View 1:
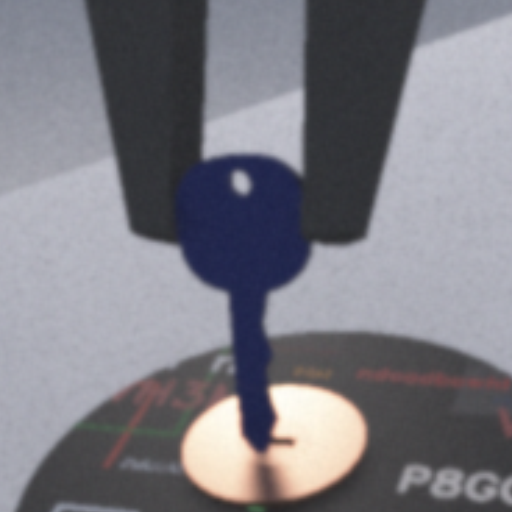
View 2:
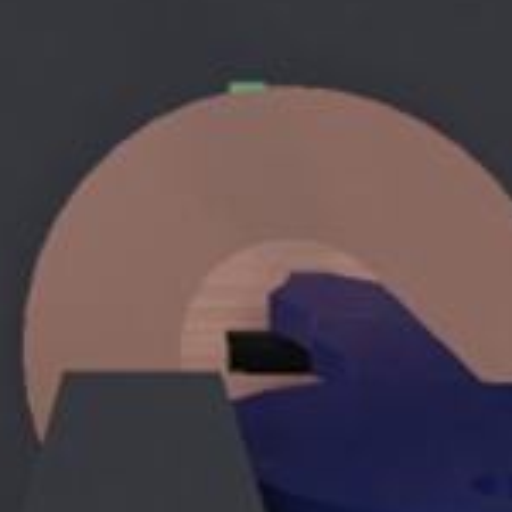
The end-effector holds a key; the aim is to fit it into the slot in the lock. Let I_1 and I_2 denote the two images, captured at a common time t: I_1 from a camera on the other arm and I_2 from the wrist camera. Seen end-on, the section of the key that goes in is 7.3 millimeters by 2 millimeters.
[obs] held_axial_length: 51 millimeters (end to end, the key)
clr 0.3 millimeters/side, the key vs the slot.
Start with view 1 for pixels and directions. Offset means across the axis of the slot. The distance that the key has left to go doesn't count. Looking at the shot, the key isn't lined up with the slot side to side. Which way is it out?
Left

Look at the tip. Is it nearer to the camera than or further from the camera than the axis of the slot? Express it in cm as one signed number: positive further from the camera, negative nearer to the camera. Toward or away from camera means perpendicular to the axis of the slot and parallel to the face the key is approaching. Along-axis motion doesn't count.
-0.30

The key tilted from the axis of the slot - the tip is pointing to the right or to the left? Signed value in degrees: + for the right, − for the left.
-4

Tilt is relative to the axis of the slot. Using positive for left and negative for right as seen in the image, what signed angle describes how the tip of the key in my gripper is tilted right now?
4°

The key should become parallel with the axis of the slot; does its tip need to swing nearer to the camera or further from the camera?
Further

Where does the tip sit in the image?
(262, 451)

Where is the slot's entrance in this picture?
(274, 441)

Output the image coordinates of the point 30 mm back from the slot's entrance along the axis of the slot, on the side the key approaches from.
(250, 295)

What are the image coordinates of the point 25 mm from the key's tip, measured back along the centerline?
(251, 310)

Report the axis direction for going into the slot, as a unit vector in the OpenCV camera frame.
[0.08, 0.84, 0.54]

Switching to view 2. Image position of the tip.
(307, 288)

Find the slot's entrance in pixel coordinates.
(294, 351)

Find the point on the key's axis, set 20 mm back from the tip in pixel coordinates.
(381, 370)

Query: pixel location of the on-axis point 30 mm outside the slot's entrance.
(369, 291)

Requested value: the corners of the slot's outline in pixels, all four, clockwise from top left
(225, 328), (361, 329), (363, 375), (226, 374)

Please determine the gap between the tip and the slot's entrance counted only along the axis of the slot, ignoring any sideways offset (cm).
0.05

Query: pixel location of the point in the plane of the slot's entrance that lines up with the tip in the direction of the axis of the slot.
(306, 290)

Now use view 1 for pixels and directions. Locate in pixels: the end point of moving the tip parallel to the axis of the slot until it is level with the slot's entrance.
(263, 453)
